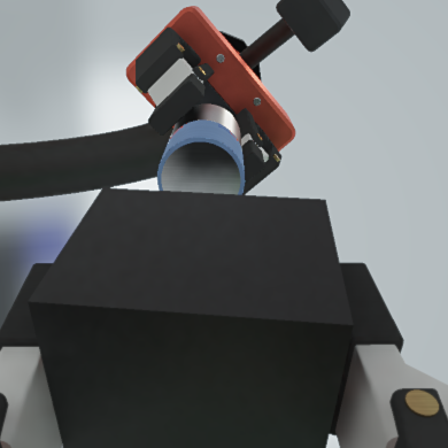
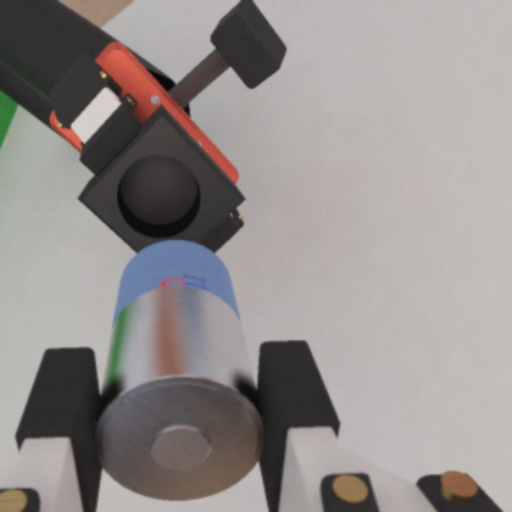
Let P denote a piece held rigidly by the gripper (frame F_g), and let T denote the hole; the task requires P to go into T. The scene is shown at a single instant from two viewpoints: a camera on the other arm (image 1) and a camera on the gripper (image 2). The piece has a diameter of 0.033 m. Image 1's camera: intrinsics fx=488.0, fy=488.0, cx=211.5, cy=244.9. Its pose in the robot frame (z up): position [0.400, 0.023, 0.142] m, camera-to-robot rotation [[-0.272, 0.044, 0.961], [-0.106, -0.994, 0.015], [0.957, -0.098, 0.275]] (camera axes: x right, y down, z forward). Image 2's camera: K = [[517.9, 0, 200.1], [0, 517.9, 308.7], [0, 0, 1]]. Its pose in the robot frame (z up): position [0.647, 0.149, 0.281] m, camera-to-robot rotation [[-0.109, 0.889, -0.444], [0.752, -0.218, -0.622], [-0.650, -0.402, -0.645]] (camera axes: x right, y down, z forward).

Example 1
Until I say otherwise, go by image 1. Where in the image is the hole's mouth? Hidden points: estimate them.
(217, 281)

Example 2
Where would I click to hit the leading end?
(200, 180)

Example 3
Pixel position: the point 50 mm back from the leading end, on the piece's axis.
(205, 144)

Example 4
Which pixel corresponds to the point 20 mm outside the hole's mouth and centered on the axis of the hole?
(223, 238)

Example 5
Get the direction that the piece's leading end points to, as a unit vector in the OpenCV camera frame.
[-0.03, 0.46, -0.89]

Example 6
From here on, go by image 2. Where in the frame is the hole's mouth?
(159, 198)

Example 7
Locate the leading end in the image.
(176, 291)

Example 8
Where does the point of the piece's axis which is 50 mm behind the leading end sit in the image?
(179, 406)

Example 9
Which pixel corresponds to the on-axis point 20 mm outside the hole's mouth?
(159, 209)

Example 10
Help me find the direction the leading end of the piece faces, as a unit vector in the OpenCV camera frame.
[-0.05, -0.51, 0.86]

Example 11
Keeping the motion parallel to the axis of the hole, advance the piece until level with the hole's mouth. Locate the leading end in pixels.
(170, 228)

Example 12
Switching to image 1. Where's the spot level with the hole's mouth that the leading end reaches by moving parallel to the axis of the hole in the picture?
(169, 295)

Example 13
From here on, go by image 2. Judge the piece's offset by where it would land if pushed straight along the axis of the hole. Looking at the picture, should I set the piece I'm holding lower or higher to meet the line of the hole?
higher

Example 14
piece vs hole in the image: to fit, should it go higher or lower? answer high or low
high

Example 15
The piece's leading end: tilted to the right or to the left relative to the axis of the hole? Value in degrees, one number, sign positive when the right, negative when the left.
+1.1

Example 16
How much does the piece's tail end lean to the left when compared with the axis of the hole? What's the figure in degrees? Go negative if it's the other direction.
+1.1

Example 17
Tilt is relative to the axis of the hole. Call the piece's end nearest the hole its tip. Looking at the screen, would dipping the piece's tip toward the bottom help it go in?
Yes

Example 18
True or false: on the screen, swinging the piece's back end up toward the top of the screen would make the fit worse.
False

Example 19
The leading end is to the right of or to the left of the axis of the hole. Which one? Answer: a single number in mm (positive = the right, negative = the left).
+4

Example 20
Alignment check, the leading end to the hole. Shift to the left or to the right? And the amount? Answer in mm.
left, 4 mm

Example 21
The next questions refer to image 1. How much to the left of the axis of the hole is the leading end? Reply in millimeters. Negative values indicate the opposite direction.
+11

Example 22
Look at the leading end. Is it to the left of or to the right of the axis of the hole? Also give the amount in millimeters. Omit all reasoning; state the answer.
left, 11 mm

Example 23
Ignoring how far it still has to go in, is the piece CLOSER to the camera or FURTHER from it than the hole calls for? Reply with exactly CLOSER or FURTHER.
FURTHER
